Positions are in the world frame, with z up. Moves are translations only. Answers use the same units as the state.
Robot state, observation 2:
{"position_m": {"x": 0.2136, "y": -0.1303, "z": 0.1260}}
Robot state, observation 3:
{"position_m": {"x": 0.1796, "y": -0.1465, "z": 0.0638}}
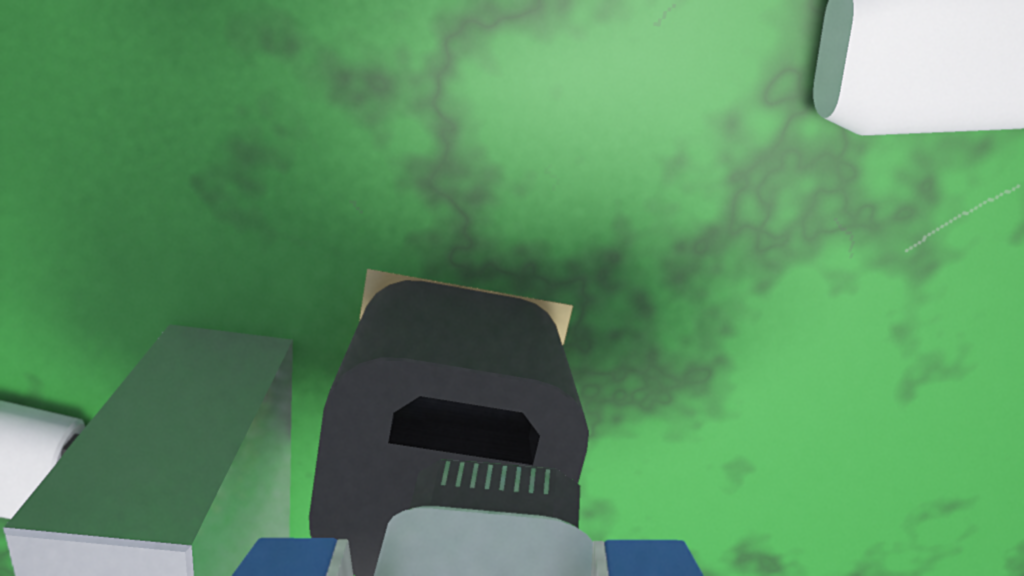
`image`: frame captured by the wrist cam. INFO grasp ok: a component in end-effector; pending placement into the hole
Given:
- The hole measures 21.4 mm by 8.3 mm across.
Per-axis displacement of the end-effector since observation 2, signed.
{"x": -0.0340, "y": -0.0162, "z": -0.0622}
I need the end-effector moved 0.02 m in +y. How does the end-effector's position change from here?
{"x": 0.0000, "y": 0.0200, "z": 0.0000}
